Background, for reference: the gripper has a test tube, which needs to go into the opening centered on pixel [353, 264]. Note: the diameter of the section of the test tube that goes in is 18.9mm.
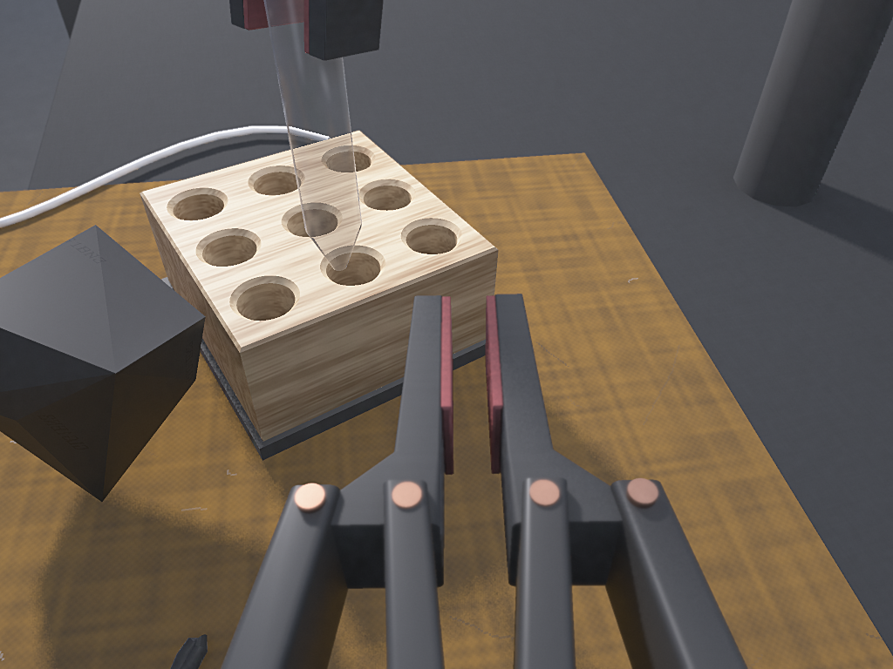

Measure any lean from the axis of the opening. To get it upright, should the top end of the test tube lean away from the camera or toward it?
toward

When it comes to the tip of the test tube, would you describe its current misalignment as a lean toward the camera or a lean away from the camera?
Toward

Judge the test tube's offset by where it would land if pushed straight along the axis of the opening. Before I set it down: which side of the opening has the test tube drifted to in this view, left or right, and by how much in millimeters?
Left, 4.8 millimeters

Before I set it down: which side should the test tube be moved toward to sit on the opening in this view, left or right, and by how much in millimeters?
Right, 4.8 millimeters

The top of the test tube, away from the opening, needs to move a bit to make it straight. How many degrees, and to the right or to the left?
2° to the right

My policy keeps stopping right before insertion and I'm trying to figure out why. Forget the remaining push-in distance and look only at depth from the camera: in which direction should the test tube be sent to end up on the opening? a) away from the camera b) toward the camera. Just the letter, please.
a
